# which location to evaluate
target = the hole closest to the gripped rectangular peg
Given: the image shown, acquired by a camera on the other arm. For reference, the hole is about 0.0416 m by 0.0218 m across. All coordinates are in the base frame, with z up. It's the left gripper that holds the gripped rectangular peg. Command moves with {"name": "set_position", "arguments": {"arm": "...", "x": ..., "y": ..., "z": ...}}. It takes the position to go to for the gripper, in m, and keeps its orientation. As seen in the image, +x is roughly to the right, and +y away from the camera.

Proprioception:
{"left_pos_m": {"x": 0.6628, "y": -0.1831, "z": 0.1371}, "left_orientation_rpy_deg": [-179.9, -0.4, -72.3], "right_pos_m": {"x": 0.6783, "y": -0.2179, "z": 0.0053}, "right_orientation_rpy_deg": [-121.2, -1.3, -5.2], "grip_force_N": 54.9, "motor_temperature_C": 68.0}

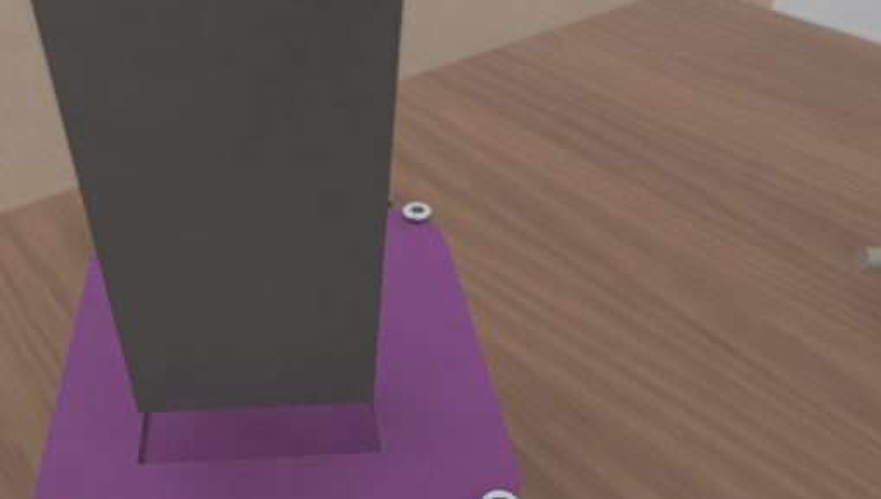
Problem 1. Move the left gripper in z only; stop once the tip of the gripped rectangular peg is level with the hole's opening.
{"name": "set_position", "arguments": {"arm": "left", "x": 0.6628, "y": -0.1831, "z": 0.1274}}
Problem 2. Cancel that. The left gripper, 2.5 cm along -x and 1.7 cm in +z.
{"name": "set_position", "arguments": {"arm": "left", "x": 0.6378, "y": -0.1831, "z": 0.1541}}
